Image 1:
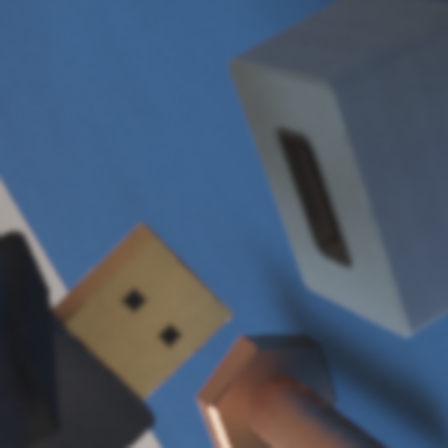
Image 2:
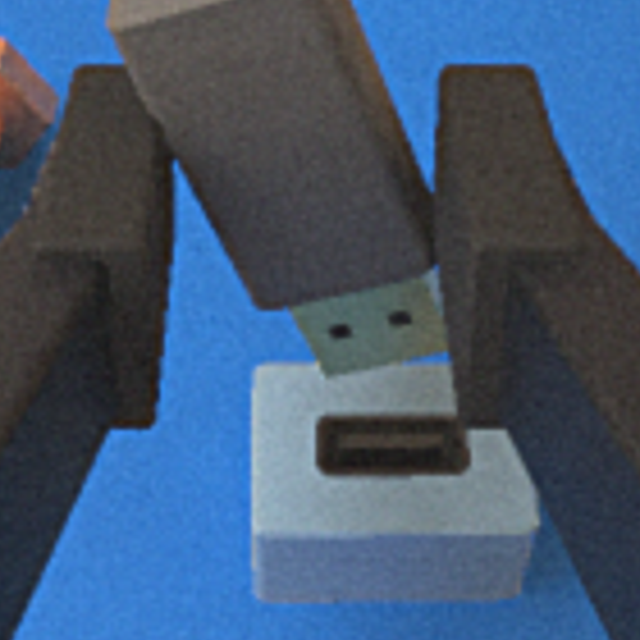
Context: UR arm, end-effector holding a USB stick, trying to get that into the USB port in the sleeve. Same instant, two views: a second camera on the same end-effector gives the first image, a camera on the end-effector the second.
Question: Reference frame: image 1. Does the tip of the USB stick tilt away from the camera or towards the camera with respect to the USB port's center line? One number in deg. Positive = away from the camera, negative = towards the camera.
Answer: -16
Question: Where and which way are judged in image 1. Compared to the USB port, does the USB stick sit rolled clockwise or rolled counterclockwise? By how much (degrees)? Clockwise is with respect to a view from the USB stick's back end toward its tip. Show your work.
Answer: Across its tip, its midline runs from (148, 226) to (227, 307)
Matched to the USB port, that would run from (148, 226) to (227, 307)
So it's rolled about 0°
Answer: 0 deg
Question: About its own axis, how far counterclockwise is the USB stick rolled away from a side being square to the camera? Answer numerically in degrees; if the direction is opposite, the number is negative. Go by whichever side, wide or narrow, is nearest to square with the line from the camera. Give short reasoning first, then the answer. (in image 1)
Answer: Across its tip, its midline runs from (148, 226) to (227, 307)
Square to the camera, that would run from (144, 222) to (233, 313)
So it's rolled about 27° clockwise
Answer: -27
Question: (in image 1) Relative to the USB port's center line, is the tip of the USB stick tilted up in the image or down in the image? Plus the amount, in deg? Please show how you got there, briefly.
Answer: Tip at (188, 267)
10 mm back along its center line: (112, 341)
If it were straight, that would be at (97, 318)
The difference has a component of 26.7 px down in the image
At about 10.56 px/mm, that's 26.7 / 10.56 = 2.5 mm
Its back end leans asin(2.5 / 10) = 14° that way, so its tip points up in the image
Answer: up, 14 deg
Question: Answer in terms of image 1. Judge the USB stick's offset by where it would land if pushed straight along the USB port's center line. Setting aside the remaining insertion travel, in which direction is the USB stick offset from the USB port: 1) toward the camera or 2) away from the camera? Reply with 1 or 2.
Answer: 2
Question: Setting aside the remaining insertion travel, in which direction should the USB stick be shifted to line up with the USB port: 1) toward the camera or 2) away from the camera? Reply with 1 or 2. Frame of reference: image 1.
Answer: 1
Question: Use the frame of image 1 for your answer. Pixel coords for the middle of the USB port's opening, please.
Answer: (314, 198)
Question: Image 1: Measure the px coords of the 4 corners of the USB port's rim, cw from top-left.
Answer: (279, 132), (308, 142), (349, 262), (319, 249)
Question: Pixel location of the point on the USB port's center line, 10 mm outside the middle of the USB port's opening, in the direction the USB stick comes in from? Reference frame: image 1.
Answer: (224, 249)
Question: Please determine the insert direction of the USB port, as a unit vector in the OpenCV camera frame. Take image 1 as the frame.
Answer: [0.86, -0.49, 0.12]
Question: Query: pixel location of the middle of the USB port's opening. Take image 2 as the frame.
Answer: (392, 444)
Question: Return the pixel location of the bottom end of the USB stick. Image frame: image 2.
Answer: (389, 347)
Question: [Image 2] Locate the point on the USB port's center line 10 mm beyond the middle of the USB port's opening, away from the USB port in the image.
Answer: (398, 387)
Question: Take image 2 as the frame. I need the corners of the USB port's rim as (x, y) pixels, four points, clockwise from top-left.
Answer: (324, 421), (459, 420), (462, 468), (324, 469)
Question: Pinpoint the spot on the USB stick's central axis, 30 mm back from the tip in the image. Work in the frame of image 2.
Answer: (271, 99)
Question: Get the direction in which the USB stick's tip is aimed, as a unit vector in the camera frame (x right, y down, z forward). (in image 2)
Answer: [0.34, 0.70, 0.62]
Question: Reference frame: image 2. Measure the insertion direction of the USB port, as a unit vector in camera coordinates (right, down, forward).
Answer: [0.00, 0.65, 0.76]
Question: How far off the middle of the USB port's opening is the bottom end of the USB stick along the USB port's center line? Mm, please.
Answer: 13.1 mm
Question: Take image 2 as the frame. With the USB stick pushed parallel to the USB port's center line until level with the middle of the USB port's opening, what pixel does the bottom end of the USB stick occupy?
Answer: (382, 425)
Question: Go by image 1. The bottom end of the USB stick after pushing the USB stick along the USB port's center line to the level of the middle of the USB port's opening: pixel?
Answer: (305, 201)
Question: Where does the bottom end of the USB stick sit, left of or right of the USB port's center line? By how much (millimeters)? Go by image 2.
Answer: left, 1.2 mm
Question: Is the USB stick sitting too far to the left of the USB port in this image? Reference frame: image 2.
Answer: Yes
